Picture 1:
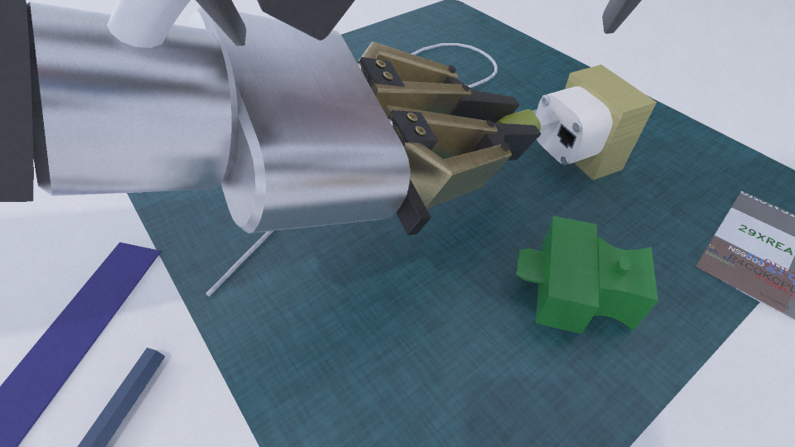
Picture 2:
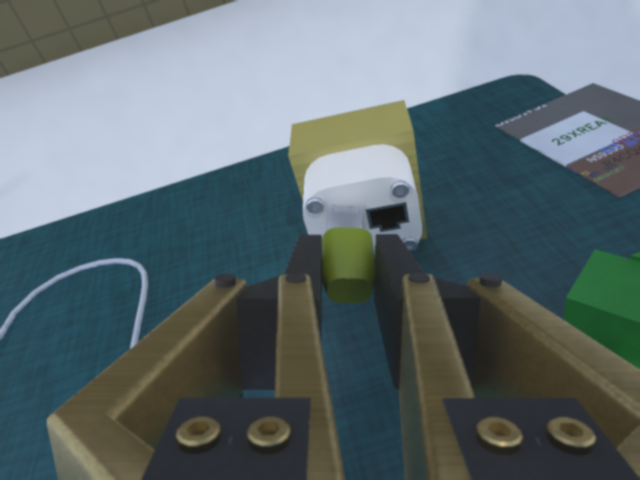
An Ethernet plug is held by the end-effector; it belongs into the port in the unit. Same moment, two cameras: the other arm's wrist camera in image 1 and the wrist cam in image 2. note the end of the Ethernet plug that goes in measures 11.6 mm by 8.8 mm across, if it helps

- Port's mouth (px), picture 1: [566, 136]
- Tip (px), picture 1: [552, 116]
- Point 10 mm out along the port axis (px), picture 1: [552, 140]
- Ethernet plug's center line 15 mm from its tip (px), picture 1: [532, 122]
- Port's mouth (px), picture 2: [387, 215]
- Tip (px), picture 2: [345, 213]
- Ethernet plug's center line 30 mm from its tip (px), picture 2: [348, 274]
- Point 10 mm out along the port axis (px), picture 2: [390, 234]
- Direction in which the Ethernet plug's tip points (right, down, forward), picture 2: [0.01, -0.65, 0.76]
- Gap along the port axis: 0.9 mm
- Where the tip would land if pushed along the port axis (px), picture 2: [345, 211]
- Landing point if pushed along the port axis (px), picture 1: [554, 116]
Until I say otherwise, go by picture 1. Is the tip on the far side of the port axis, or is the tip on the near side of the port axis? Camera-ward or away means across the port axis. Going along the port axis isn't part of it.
Far side
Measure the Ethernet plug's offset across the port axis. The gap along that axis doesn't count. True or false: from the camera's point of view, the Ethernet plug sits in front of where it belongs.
False
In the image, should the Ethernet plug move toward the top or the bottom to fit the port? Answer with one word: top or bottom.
bottom
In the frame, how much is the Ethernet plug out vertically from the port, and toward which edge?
13.5 mm, toward the top edge
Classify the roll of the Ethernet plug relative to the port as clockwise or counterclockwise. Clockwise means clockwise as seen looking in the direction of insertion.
Clockwise
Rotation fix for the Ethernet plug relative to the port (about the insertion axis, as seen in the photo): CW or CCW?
CCW
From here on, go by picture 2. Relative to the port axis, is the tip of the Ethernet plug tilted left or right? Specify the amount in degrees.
0 degrees
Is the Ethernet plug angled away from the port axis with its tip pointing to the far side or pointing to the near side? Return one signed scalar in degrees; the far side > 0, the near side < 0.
0
